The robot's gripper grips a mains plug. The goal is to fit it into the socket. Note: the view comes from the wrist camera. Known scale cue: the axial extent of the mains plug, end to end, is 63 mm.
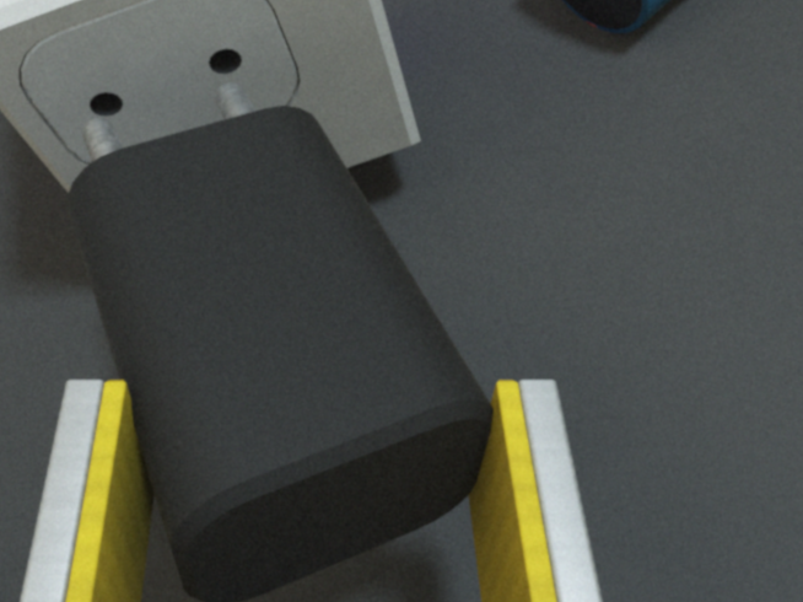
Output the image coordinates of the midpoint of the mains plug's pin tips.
(163, 109)
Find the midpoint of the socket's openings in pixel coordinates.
(165, 83)
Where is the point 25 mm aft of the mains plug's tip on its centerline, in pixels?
(219, 235)
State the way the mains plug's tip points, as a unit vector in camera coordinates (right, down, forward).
[-0.38, -0.68, 0.63]
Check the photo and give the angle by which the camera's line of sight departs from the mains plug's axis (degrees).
42
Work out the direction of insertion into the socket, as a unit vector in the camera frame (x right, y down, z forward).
[-0.20, -0.75, 0.63]
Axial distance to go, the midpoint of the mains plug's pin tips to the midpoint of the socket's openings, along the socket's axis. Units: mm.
8.1 mm
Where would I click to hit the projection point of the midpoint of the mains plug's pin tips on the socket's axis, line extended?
(171, 121)
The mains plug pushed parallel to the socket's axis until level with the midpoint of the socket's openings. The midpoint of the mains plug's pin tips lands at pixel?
(158, 70)
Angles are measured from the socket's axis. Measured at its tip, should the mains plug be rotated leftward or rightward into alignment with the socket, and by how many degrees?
Rightward, 11°
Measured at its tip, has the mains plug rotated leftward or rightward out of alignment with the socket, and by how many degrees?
Leftward, 11°
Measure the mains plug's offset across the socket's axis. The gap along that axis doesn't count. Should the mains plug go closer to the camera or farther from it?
Farther
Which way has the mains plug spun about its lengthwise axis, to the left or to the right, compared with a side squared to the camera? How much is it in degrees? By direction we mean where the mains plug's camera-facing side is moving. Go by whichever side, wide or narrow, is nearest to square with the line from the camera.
11 deg right
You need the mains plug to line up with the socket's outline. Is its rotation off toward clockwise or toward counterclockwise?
It's off toward clockwise.
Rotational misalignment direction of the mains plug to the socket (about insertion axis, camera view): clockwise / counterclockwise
clockwise
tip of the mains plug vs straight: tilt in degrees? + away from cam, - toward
+3°
